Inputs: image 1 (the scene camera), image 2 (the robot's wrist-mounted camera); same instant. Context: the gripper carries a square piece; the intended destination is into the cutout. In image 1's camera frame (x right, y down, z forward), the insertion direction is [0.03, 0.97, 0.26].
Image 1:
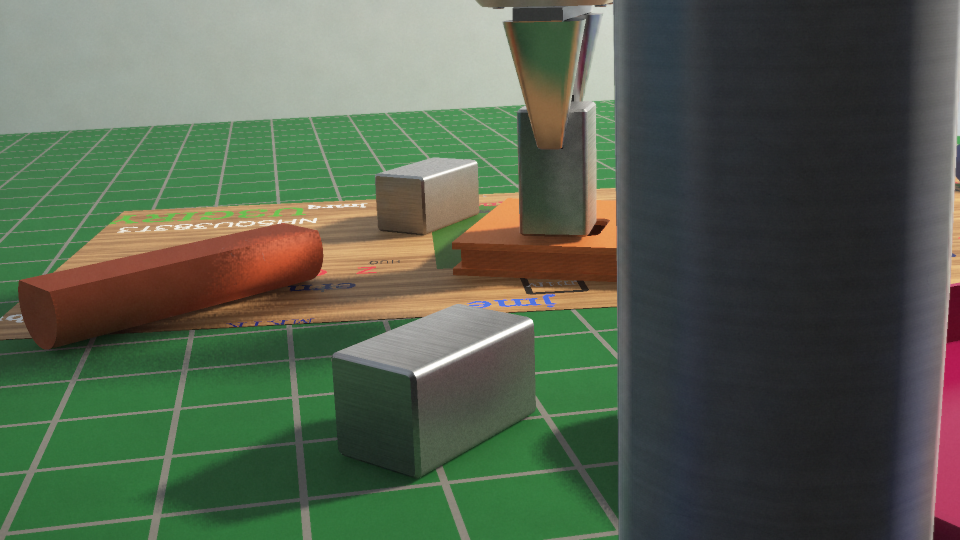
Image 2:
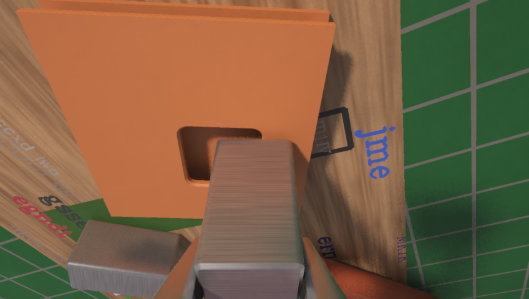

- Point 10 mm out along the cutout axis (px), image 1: (566, 204)
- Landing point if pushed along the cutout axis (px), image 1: (559, 233)
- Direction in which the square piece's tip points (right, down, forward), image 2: [0.00, -0.66, 0.75]
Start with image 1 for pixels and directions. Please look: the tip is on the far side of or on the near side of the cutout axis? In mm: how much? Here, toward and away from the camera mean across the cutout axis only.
Near side, 14.1 mm
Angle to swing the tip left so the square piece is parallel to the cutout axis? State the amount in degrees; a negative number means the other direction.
0
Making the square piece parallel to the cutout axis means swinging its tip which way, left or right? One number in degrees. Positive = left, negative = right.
0
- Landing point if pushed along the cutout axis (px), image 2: (255, 161)
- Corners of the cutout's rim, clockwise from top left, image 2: (177, 127), (262, 130), (259, 186), (187, 184)
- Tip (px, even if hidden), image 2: (255, 164)
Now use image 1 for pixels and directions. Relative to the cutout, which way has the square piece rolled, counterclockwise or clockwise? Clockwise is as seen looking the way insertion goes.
Counterclockwise
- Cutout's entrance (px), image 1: (566, 226)
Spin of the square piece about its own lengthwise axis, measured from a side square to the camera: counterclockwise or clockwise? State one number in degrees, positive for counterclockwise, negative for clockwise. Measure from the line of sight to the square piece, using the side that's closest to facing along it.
-10
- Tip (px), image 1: (558, 229)
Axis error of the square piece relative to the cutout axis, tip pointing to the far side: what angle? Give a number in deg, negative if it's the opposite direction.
0
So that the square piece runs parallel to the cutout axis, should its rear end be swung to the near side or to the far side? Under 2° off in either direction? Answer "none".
none
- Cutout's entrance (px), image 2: (222, 159)
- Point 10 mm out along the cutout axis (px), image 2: (219, 176)
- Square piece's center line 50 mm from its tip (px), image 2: (251, 273)
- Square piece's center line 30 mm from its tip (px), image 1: (557, 163)
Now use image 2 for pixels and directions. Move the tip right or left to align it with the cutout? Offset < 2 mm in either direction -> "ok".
Left
